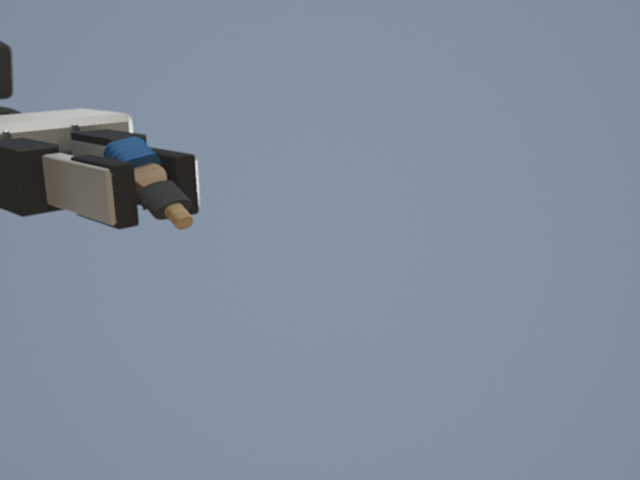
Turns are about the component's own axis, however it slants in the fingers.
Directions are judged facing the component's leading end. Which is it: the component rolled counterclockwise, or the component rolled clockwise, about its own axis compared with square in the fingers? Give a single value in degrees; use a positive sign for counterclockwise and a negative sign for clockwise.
11
